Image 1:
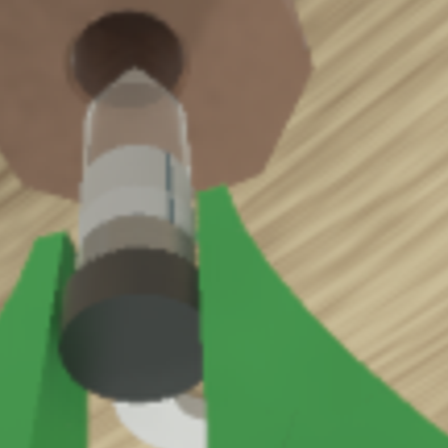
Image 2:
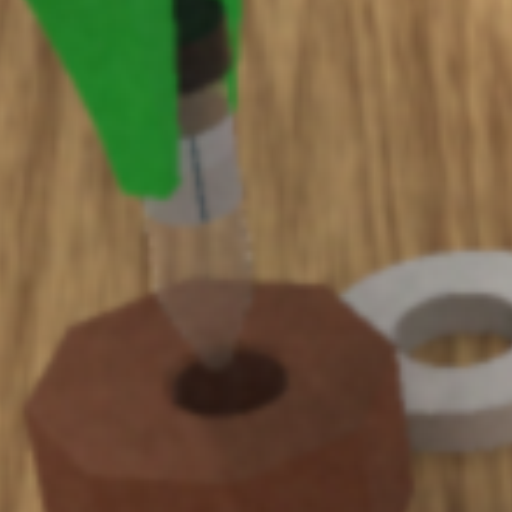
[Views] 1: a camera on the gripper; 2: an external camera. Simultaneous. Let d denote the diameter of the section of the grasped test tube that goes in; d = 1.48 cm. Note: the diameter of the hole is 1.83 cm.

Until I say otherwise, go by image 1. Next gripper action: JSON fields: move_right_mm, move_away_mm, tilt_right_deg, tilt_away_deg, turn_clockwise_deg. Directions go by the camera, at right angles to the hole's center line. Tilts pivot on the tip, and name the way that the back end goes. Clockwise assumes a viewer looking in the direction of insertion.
{"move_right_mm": -1.1, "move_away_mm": -0.8, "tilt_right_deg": 0, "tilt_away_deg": 0, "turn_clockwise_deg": 0}
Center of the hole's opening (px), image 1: (127, 64)
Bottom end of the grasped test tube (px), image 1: (135, 79)
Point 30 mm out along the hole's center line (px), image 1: (128, 174)
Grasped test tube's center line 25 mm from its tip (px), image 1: (136, 170)
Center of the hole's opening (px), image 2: (228, 378)
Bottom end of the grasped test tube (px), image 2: (217, 362)
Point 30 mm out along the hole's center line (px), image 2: (203, 213)
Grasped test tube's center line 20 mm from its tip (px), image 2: (200, 253)
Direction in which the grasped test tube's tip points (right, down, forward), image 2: [0.10, 0.80, 0.60]
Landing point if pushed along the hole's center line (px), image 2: (220, 380)
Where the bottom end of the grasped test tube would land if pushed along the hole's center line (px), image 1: (134, 69)
